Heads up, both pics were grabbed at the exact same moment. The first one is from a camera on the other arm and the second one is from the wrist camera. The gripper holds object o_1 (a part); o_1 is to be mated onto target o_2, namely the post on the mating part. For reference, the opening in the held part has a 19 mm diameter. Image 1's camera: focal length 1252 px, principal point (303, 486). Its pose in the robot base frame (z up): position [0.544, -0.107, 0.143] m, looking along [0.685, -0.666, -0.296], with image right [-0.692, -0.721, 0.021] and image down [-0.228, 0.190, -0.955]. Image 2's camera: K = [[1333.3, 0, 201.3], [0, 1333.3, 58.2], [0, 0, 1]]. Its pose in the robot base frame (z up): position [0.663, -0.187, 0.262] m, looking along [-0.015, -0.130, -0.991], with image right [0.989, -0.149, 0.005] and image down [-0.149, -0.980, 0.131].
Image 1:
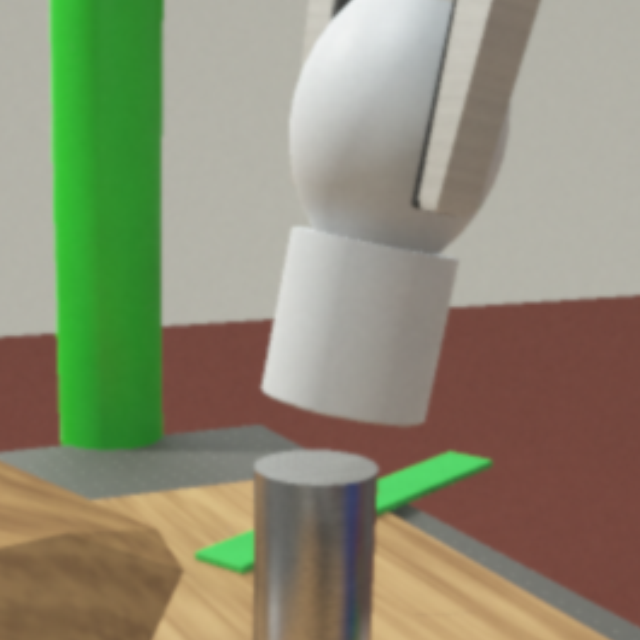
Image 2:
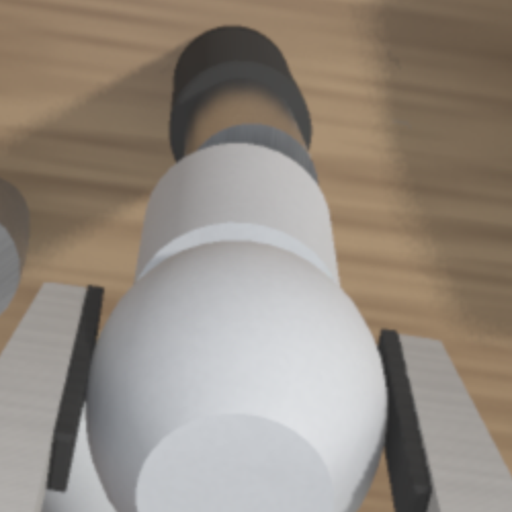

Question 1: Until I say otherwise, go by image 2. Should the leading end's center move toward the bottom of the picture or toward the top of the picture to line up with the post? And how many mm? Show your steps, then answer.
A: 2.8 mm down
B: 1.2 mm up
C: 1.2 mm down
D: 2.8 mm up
Leading end at (237, 229), post at (251, 190)
Gap along the axis ≈ 9.0 mm
Pushed straight on, it lands at (234, 211)
Its miss has a component of 21.2 px toward the bottom of the picture
Scale that way ≈ 7.53 px/mm
Offset = 21.2 / 7.53 = 2.8 mm
Answer: D
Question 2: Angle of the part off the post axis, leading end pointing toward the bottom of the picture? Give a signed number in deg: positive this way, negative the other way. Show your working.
Leading end at (237, 229)
50 mm back along its center line: (235, 475)
If it were straight, that would be at (255, 379)
The difference has a component of 100.5 px toward the bottom of the picture
At about 11.0 px/mm, that's 100.5 / 11.0 = 9.1 mm
Its tail end leans asin(9.1 / 50) = 10° that way, so its leading end points toward the top of the picture
Answer: -10
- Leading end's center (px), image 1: (343, 405)
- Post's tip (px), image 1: (316, 466)
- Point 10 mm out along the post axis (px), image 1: (318, 397)
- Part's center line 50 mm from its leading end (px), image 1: (418, 33)
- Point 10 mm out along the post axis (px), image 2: (254, 208)
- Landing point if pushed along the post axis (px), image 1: (341, 467)
